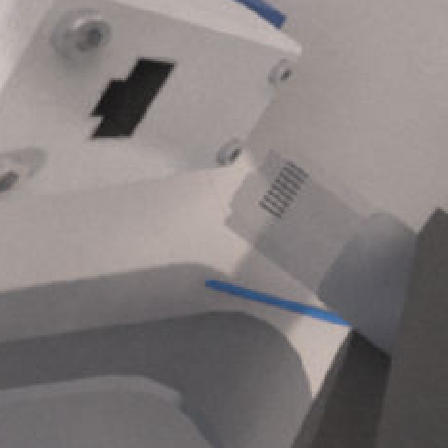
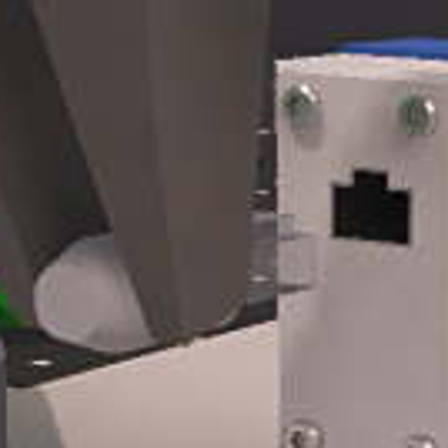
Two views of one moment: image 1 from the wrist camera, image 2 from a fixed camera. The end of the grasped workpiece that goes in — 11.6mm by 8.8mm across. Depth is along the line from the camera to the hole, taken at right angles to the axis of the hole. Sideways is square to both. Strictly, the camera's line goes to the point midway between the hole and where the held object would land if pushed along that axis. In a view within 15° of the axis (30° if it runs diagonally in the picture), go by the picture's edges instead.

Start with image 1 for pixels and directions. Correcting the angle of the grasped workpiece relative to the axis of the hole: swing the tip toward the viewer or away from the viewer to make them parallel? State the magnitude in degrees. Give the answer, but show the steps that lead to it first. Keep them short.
If it were straight, the grasped workpiece would be seen about 72° from end-on
It's seen about 72° from end-on
Its rear end leans 72 - 72 = 0°
=> 0°
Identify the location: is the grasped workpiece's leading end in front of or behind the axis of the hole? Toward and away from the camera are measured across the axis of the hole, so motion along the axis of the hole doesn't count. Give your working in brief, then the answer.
Image 1: tip at (259, 182), hole at (134, 99)
Image 2: tip at (279, 256), hole at (370, 214)
Let g be the gap along the axis, d the offset away from image 1's camera, and s the offset downward in image 1
s ≈ -1.1 mm
In image 1 it looks 17.6 mm out along the axis: 0.85 g + 0.53 d = 17.6
In image 2 it looks 2.9 mm across the axis (down is positive): 0.8 d - 0.6 s = 2.9
Solving: g = 19.0 mm, d = 2.8 mm
=> Behind
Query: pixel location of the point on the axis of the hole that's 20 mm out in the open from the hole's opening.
(253, 190)
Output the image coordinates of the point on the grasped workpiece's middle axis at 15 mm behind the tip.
(349, 251)
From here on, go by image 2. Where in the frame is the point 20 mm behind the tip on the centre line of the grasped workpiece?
(172, 280)
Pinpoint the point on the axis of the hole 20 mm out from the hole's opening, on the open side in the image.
(274, 234)
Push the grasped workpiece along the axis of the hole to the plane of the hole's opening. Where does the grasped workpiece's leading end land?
(370, 236)
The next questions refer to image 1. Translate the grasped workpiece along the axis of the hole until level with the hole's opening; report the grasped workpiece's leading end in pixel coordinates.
(150, 100)
